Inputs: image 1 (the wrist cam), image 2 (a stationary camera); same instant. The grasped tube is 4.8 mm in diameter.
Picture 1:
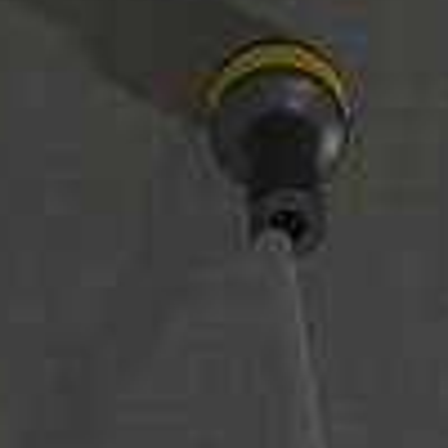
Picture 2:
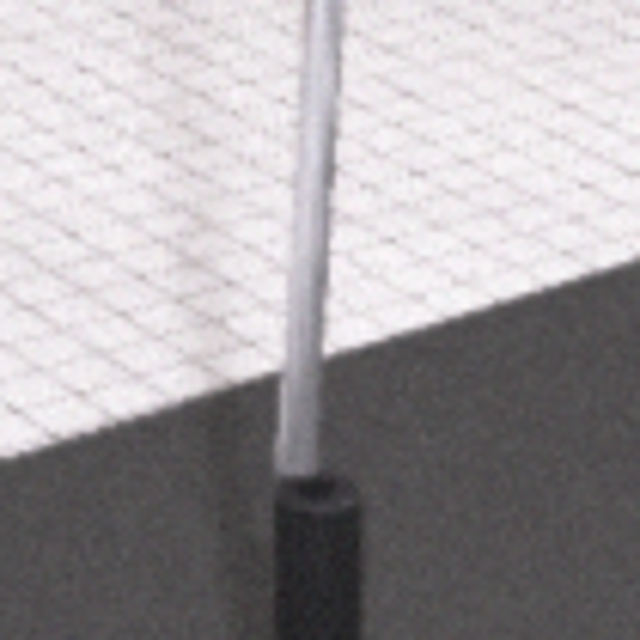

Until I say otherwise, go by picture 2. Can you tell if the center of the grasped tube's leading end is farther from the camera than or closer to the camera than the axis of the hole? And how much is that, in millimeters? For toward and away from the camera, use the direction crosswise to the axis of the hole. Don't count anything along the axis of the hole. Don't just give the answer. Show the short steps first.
Picture 2: leading end at (296, 468), hole at (317, 489)
Picture 1: leading end at (273, 243), hole at (287, 226)
Let g be the gap along the axis, d the offset away from picture 2's camera, and s the offset to the right in picture 2
s ≈ -2.5 mm
In picture 2 it looks 2.6 mm out along the axis: 0.89 g + 0.46 d = 2.6
In picture 1 it looks 2.3 mm out along the axis: 0.41 g - 0.6 d - 0.69 s = 2.3
Solving: g = 2.5 mm, d = 0.8 mm
Answer: 0.8 mm farther
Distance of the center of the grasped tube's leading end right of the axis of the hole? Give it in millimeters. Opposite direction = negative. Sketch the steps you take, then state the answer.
Leading end at (296, 468), hole at (317, 489)
Gap along the axis ≈ 2.5 mm
Pushed straight in, it lands at (296, 486)
Its miss has a component of 20.2 px left
Scale that way ≈ 8.22 px/mm
Offset = 20.2 / 8.22 = 2.5 mm
Answer: -2.5
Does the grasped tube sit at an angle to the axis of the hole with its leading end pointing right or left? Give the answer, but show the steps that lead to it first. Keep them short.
Leading end at (296, 468)
50 mm back along its center line: (319, 82)
If it were straight, that would be at (289, 85)
The difference has a component of 30.2 px right
At about 8.67 px/mm, that's 30.2 / 8.67 = 3.5 mm
Its tail end leans asin(3.5 / 50) = 4° that way, so its leading end points left
Answer: Left
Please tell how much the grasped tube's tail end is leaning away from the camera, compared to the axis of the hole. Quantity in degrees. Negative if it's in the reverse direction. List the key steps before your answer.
Leading end at (296, 468)
50 mm back along its center line: (319, 82)
If it were straight, that would be at (289, 85)
The difference has a component of 4.3 px farther from the camera
At about 3.11 px/mm, that's 4.3 / 3.11 = 1.4 mm
Its tail end leans asin(1.4 / 50) = 2° that way, so its leading end points closer to the camera
Answer: 2
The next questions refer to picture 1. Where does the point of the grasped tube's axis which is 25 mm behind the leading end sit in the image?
(282, 312)
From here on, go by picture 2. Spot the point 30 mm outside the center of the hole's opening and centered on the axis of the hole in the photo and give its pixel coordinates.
(313, 265)
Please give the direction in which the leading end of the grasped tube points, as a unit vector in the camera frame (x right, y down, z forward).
[-0.13, 0.89, 0.44]
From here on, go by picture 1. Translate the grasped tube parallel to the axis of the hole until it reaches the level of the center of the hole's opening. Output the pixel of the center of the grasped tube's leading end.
(272, 236)
